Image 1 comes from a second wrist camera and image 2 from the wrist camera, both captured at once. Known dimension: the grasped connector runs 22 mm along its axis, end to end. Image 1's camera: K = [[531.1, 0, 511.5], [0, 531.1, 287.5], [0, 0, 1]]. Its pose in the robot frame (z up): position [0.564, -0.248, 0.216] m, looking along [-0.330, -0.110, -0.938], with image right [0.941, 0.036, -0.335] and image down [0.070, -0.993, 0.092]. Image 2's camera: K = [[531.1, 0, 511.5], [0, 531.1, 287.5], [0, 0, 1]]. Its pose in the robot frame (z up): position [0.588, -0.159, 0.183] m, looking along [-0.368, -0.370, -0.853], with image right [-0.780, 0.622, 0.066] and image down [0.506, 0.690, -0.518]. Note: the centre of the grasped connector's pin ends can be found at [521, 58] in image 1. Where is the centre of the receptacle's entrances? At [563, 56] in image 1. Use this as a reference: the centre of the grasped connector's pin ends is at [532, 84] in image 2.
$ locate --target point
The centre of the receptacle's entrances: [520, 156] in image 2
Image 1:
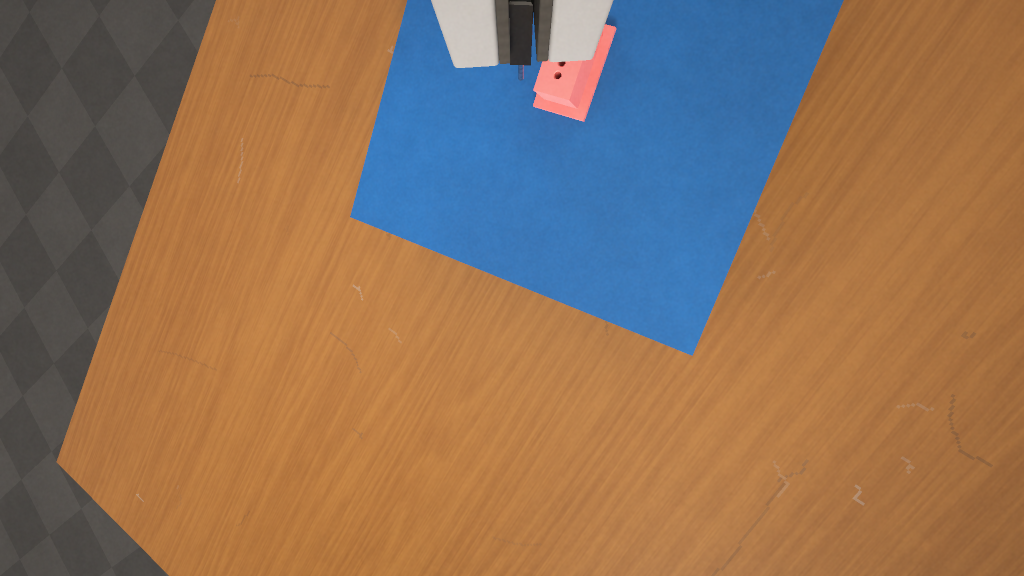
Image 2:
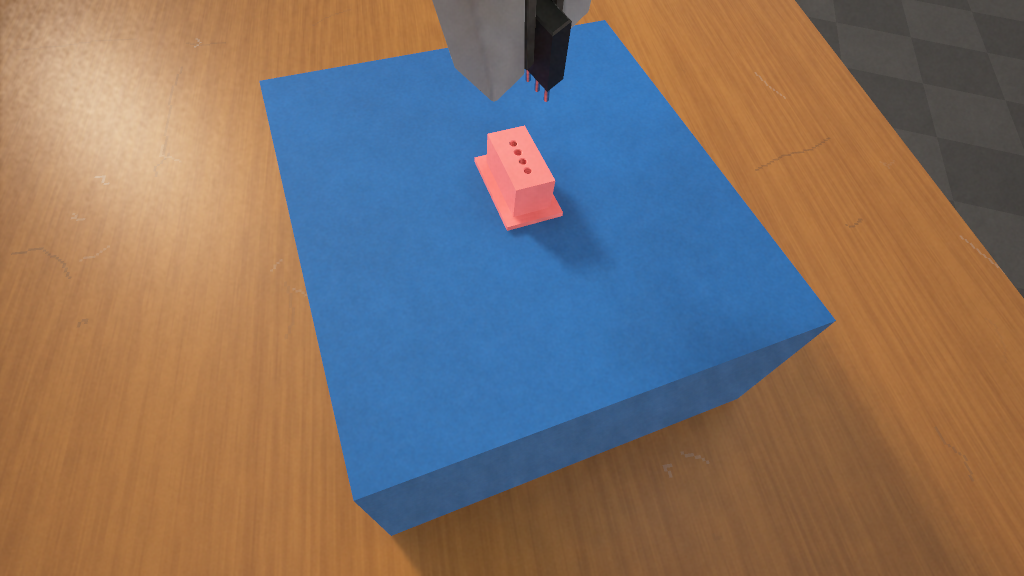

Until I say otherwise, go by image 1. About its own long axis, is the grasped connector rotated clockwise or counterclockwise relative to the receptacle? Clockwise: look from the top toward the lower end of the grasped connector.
counterclockwise
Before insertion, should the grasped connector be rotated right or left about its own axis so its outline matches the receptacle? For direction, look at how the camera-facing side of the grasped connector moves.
left
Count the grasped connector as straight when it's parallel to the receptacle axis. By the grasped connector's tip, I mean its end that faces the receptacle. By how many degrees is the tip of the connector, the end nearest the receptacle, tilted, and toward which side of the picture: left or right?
18° to the left
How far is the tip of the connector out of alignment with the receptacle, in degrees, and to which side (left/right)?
18 degrees, left
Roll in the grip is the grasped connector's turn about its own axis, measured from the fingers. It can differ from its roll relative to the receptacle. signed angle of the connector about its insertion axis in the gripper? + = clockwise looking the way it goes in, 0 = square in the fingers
+6°
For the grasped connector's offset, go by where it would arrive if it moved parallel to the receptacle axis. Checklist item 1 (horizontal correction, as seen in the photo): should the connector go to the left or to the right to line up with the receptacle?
Right
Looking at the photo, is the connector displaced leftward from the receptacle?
Yes
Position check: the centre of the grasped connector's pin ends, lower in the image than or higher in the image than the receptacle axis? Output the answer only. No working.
lower
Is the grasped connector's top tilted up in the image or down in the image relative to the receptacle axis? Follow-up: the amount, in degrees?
up, 14°
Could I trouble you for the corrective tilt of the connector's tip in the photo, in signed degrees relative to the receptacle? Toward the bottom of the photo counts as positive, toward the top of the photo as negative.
-14°
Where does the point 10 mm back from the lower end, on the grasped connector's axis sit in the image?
[521, 23]
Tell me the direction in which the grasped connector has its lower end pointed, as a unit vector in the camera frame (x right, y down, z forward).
[0.02, 0.15, 0.99]
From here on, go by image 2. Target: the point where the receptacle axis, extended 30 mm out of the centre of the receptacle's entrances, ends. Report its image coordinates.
[536, 7]
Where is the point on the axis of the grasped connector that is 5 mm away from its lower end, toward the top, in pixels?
[533, 69]
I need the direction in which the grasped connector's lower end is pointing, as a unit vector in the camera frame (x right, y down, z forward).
[0.02, 0.15, 0.99]
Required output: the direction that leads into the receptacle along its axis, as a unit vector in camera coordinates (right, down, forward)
[-0.07, 0.52, 0.85]
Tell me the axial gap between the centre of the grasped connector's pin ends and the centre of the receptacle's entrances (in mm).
12.1 mm
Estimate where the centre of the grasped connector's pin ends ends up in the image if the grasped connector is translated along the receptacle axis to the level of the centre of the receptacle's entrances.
[526, 135]
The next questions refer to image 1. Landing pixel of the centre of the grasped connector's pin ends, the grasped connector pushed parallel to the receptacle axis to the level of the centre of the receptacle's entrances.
[540, 77]
